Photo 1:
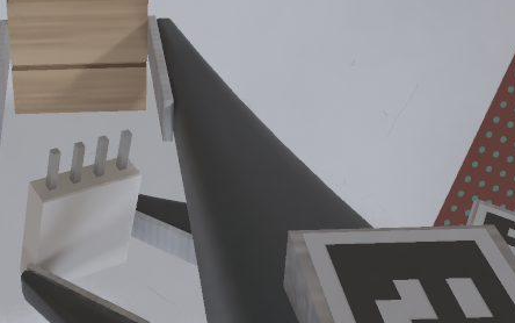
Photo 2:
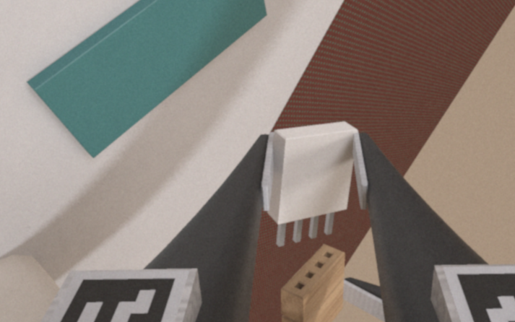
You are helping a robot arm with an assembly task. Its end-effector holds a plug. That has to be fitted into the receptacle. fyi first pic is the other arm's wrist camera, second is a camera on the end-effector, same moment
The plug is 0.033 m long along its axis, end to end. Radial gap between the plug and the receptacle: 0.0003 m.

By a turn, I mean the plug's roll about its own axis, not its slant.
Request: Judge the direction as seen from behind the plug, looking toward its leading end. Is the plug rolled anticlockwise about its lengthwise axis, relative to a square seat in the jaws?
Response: yes
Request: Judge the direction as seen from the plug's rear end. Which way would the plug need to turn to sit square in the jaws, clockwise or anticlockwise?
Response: clockwise
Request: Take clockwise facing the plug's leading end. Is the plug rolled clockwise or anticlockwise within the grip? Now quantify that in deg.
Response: 31° clockwise
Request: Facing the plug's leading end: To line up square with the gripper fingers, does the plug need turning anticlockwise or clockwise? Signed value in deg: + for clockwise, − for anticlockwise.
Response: -31
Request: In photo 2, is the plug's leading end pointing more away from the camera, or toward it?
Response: away
